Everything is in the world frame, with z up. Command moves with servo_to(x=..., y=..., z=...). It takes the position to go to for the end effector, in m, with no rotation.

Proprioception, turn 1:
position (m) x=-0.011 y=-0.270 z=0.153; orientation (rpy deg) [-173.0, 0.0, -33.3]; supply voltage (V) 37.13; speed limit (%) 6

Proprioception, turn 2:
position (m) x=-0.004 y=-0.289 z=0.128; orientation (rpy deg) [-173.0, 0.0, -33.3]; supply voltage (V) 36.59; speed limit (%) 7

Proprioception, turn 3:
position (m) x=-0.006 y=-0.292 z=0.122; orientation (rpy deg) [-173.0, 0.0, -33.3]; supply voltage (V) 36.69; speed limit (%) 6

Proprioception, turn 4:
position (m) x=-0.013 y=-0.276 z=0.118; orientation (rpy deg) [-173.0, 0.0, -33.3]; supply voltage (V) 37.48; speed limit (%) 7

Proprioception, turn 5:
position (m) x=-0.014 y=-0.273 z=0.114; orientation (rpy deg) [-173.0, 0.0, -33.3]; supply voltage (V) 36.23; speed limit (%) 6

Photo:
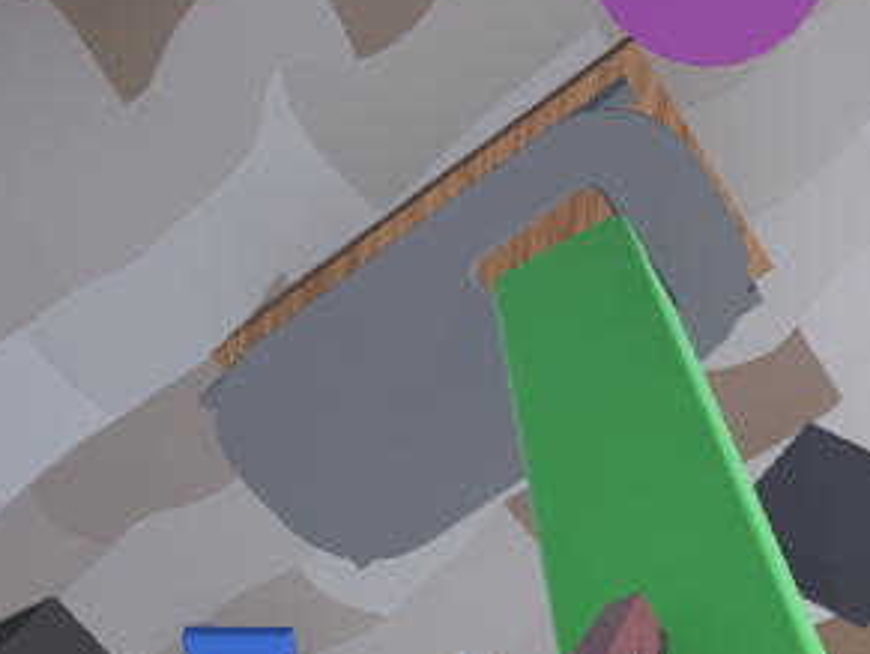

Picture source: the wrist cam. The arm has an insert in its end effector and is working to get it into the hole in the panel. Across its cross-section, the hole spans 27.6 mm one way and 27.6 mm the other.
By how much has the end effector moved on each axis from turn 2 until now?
x=-0.010 y=0.016 z=-0.014
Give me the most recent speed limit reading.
6%
